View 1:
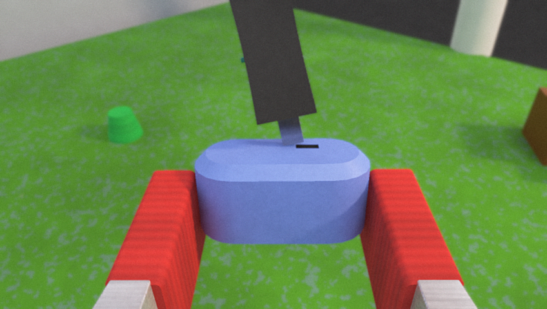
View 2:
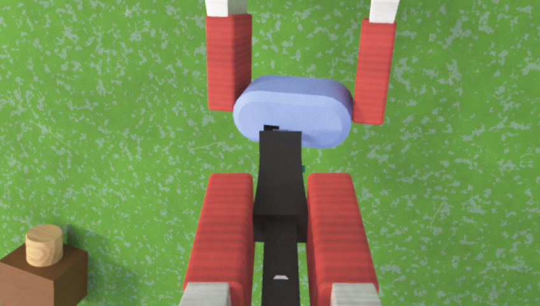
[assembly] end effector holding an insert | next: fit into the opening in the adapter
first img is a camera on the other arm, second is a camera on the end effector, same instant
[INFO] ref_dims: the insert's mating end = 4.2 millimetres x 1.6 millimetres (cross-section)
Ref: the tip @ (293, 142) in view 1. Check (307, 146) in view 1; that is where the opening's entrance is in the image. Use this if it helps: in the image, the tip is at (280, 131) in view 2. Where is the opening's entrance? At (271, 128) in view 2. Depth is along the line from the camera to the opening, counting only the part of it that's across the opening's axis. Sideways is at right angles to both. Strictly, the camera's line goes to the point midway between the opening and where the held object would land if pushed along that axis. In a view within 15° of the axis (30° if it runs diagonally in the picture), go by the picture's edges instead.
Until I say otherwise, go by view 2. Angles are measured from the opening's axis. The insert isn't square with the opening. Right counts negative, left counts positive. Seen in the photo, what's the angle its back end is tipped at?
-12°
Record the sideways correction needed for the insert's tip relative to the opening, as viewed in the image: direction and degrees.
Right, 12°
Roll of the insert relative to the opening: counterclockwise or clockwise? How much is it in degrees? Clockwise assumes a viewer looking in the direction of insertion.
1° clockwise
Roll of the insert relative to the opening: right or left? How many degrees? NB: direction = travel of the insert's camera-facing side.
1° right
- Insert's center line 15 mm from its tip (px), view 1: (277, 68)
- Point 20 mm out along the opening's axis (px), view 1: (309, 42)
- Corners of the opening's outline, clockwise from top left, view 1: (295, 144), (318, 144), (319, 148), (295, 148)
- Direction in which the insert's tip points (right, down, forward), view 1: [0.22, 0.91, 0.35]
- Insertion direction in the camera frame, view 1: [0.02, 0.91, 0.42]
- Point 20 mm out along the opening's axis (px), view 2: (252, 164)
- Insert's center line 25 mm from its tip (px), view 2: (280, 186)
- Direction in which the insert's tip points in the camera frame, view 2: [0.02, -0.55, 0.83]
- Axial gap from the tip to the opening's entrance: 0.6 mm
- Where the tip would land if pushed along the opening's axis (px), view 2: (280, 130)
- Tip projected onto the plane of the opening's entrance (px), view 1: (293, 145)
